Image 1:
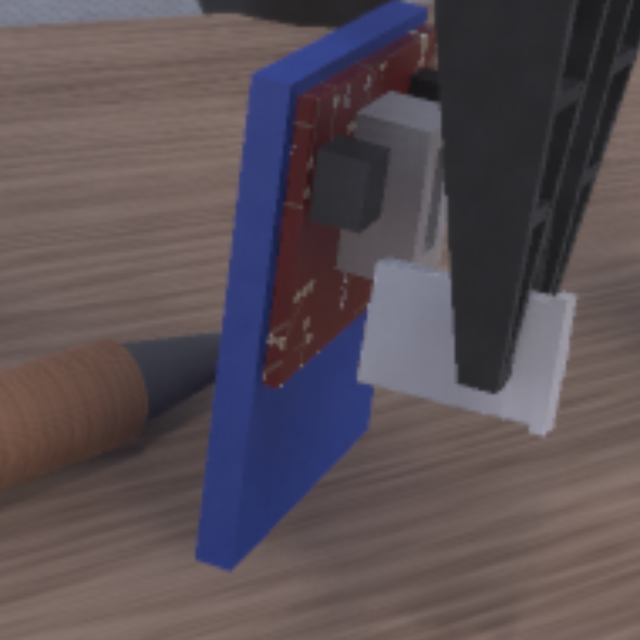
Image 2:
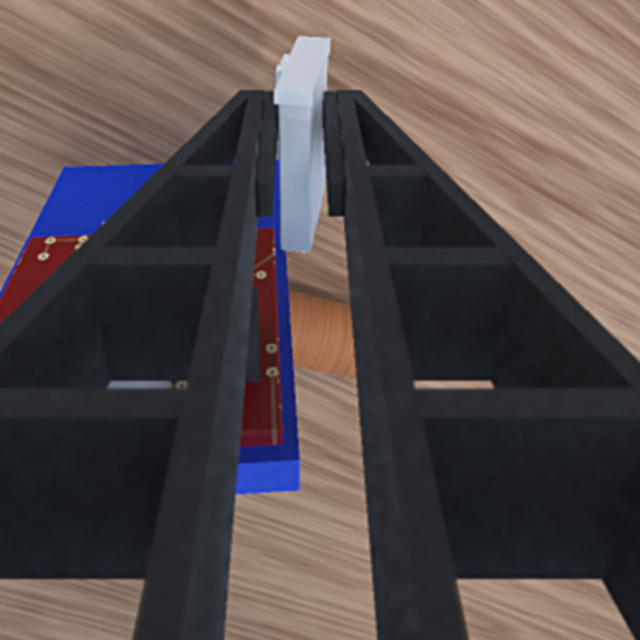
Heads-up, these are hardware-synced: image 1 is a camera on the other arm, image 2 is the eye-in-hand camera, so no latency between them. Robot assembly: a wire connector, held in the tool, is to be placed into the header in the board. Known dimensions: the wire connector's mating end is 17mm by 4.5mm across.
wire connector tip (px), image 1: (371, 318)
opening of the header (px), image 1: (436, 199)
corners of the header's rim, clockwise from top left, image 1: (438, 150), (449, 141), (434, 246), (422, 257)
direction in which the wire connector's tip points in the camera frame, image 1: [-0.95, -0.18, 0.26]
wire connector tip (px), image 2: (304, 217)
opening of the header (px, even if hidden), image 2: (128, 270)
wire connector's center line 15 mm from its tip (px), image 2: (304, 137)
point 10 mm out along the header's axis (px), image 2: (120, 214)
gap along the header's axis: 2.4 mm
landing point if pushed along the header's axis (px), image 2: (304, 229)
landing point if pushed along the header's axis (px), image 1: (356, 314)

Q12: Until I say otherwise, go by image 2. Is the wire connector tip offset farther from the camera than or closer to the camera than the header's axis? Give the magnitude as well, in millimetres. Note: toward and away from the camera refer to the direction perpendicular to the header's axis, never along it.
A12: 6.0 mm farther

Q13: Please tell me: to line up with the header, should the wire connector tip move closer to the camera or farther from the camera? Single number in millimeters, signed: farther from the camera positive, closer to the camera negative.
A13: -6.0

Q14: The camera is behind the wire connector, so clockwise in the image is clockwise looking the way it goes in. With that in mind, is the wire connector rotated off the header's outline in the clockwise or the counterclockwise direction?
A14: It's rotated off in the clockwise direction.

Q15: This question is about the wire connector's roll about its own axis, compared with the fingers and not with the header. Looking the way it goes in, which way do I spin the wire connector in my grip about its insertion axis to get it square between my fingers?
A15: Counterclockwise

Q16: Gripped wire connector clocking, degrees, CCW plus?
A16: -9°

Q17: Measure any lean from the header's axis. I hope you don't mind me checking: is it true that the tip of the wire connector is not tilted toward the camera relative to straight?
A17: Yes

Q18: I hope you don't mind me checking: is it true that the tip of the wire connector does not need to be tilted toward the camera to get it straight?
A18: No

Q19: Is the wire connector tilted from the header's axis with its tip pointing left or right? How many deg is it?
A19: 0°

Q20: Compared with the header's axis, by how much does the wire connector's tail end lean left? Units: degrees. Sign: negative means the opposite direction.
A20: 0

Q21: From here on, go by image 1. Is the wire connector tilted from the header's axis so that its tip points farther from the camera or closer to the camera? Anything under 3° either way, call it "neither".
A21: neither
